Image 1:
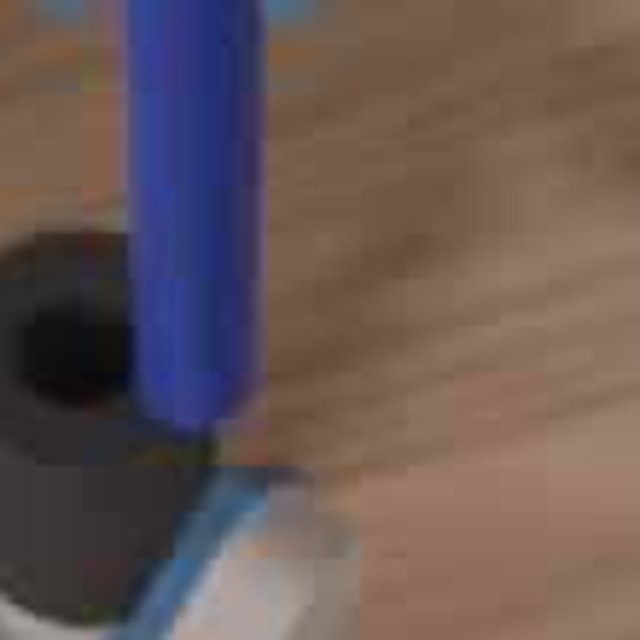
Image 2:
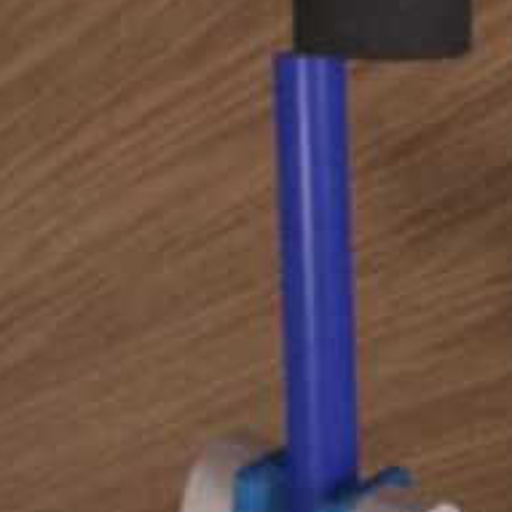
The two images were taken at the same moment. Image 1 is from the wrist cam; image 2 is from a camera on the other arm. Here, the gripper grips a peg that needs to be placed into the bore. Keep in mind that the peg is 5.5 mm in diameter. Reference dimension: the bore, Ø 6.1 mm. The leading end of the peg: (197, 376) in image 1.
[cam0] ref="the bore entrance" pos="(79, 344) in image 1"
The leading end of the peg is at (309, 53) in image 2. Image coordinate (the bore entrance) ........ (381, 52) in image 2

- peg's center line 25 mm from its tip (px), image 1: (192, 22)
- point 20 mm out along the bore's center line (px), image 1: (65, 93)
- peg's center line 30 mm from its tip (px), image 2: (322, 444)
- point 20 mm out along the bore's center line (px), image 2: (377, 323)
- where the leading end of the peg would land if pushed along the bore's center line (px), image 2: (309, 48)
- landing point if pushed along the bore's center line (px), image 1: (197, 379)
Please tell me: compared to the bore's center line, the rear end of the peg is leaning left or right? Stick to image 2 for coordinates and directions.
right
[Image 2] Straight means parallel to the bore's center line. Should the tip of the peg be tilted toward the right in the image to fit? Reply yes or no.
yes
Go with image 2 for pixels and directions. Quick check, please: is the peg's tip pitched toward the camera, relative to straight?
Yes
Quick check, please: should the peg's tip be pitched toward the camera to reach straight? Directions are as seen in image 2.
No
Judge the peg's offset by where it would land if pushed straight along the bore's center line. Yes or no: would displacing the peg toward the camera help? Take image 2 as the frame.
Yes
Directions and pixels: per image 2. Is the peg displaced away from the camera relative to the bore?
Yes
